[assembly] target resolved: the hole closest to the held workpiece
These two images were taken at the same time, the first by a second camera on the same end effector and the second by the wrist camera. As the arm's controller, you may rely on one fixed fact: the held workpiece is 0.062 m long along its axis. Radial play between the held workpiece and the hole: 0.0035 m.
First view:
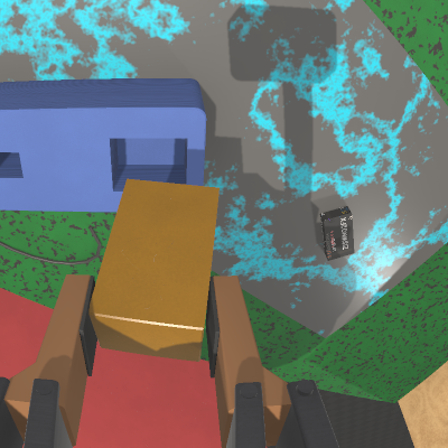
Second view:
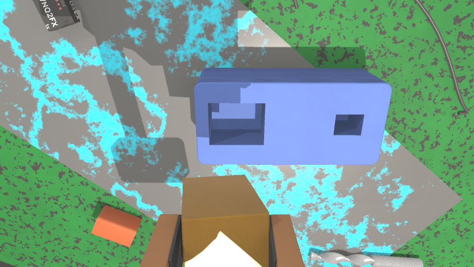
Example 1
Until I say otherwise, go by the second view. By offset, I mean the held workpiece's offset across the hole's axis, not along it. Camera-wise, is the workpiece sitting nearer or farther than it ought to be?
farther
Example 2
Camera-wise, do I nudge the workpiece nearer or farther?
nearer
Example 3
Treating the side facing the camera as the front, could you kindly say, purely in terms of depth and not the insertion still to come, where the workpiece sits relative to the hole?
Behind it
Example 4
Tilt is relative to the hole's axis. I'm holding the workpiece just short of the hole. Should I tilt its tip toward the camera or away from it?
Toward the camera.
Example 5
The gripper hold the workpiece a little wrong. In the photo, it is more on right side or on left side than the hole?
Left side
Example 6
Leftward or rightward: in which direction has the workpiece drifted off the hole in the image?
Leftward
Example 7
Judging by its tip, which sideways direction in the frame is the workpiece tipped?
Left
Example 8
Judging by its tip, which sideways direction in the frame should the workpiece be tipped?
Right
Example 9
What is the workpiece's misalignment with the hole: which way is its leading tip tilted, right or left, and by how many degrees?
Left, 7.7 degrees
